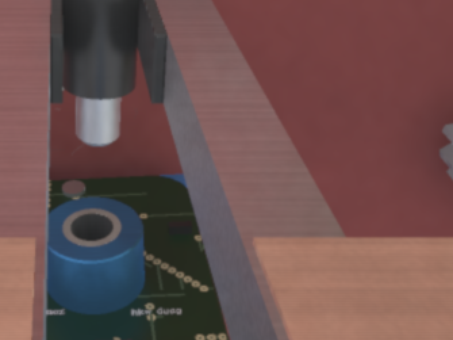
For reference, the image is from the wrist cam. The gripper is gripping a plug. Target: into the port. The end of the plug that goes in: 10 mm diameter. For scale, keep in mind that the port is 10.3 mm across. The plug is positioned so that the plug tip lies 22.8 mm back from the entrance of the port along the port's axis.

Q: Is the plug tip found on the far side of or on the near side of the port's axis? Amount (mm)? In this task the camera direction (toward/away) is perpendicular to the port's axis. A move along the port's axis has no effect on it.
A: far side, 2 mm

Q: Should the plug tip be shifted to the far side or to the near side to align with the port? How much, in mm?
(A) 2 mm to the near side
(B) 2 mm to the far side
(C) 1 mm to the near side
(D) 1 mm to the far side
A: A

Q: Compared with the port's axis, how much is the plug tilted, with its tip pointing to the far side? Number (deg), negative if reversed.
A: -2

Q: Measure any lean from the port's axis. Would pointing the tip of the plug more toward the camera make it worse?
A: Yes

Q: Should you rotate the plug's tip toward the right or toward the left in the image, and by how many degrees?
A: Toward the right, 4°

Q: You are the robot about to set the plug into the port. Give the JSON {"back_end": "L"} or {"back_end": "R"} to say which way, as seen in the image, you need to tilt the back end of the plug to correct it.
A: {"back_end": "L"}
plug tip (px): (97, 138)
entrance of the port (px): (91, 227)
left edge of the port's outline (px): (70, 228)
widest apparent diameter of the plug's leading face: 31 px
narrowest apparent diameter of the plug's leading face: 15 px
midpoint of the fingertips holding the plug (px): (99, 11)
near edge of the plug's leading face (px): (98, 146)
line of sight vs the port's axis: 52°
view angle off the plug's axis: 60°
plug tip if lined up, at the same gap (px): (86, 144)
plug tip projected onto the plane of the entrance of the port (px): (101, 220)
